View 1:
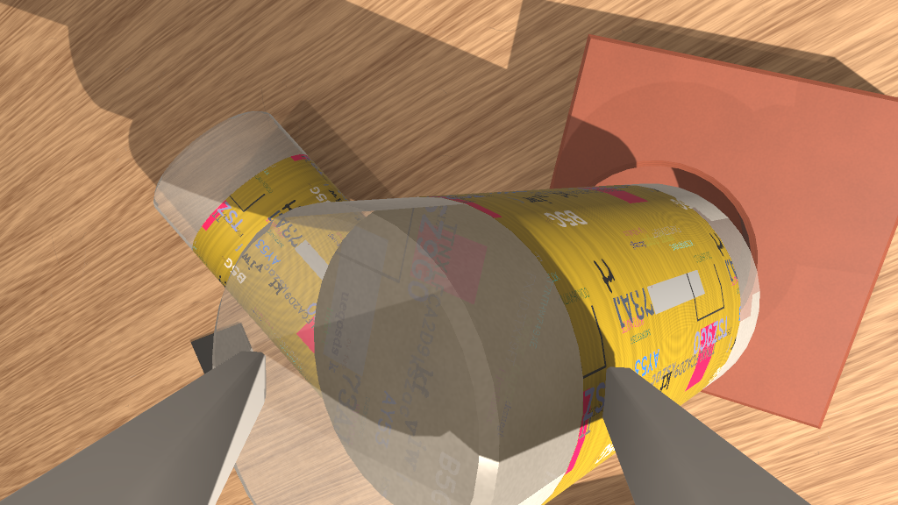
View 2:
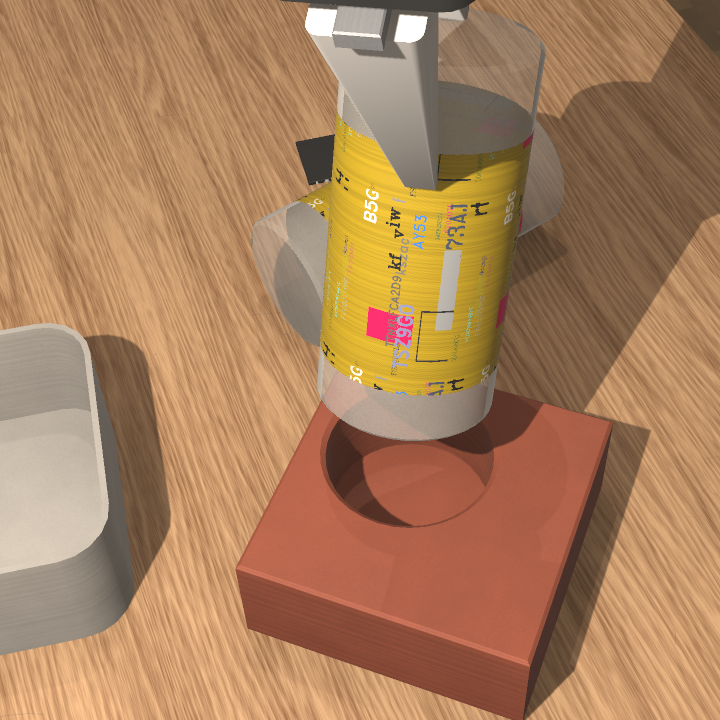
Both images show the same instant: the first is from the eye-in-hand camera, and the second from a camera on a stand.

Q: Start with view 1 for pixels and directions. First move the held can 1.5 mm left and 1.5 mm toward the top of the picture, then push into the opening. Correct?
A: Not yet. Swing the held can's tail end 20 deg right and 3 deg toward the bottom of the picture, pivoting on its leading end. Then make that move, and push it straight in.
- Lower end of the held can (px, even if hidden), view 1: (651,288)
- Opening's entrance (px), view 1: (651,259)
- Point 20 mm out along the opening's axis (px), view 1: (649,271)
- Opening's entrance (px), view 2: (409,451)
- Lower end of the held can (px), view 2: (404,393)
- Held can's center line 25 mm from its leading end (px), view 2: (410,334)
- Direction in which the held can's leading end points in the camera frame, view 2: [-0.08, 0.85, 0.53]
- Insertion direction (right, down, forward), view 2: [0.03, 0.63, 0.78]
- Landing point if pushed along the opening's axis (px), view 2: (405,454)
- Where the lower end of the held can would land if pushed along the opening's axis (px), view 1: (656,263)
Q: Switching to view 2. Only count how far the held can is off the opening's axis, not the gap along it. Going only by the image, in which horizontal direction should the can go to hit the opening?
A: Rightward
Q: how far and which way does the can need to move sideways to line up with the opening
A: 1.7 mm right
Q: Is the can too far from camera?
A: No
